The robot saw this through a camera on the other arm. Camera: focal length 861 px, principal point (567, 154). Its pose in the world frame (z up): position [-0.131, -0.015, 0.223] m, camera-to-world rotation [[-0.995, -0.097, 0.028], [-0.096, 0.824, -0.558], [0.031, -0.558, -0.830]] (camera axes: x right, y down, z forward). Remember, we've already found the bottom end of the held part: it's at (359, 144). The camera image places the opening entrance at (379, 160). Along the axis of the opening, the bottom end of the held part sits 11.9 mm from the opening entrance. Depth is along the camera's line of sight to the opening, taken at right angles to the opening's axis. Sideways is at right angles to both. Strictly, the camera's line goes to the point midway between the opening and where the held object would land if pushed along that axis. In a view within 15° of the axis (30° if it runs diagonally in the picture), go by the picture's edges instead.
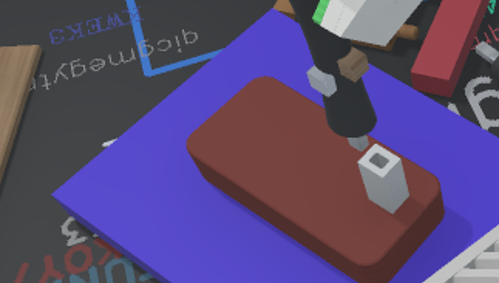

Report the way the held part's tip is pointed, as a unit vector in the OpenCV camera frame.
[-0.04, 0.55, 0.83]

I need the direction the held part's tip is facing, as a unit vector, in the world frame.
[0.01, 0.00, -1.00]

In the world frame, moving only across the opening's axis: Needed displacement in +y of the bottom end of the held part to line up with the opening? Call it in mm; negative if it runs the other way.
-4

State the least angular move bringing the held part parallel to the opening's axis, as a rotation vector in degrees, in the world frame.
[0, 0, 0]

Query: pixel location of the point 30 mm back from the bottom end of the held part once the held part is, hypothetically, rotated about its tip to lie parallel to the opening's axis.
(334, 61)

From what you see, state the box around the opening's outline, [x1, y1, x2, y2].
[368, 151, 390, 168]

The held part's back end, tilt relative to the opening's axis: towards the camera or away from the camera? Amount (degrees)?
0 deg

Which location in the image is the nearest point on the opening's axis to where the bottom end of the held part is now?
(371, 132)

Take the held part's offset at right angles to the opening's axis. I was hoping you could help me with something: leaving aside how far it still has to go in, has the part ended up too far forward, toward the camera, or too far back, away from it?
forward

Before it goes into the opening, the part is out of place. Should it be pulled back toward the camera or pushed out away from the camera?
Pushed out

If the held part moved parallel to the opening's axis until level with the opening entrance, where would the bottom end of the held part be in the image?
(367, 171)

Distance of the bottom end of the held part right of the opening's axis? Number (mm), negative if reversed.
-3

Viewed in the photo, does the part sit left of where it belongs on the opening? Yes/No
Yes

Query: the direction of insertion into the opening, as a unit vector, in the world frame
[0.00, 0.00, -1.00]
